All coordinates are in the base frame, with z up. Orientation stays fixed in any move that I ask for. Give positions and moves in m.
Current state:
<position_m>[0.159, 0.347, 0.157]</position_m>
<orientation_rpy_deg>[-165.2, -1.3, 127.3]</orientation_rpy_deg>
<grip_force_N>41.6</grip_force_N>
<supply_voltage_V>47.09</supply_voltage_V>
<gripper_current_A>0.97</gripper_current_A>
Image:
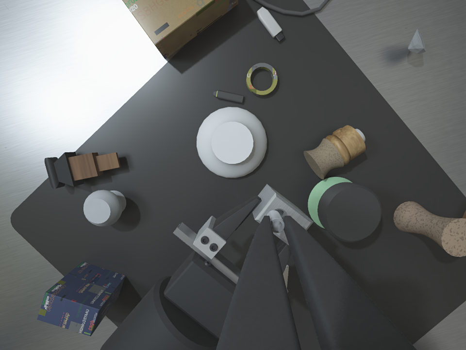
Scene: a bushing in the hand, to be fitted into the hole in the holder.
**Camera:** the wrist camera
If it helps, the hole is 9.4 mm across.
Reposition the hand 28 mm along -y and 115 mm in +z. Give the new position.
[0.159, 0.319, 0.272]
